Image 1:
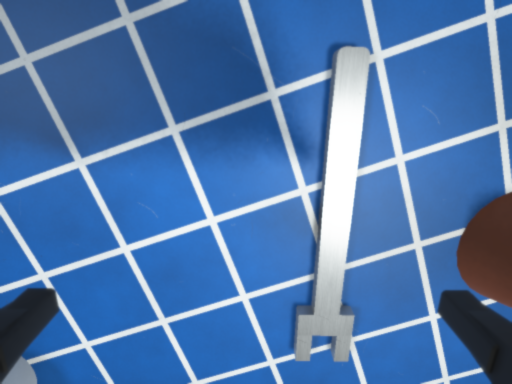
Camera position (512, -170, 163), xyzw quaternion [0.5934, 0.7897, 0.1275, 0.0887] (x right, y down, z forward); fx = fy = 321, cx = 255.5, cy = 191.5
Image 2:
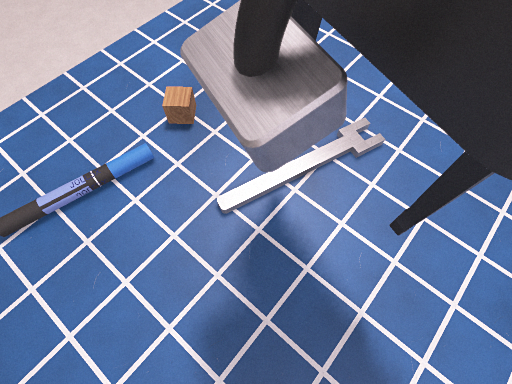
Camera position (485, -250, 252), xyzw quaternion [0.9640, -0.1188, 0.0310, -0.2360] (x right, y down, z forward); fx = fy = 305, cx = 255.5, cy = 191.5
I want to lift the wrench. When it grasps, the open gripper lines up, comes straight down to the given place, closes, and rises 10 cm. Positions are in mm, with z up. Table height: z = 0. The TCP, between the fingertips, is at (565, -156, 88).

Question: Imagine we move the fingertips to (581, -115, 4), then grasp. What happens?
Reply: It's held firmly, and lifts cleanly.

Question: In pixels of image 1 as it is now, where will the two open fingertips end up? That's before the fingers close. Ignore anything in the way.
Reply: (219, 245) and (408, 246)

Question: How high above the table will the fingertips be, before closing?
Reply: 4 mm
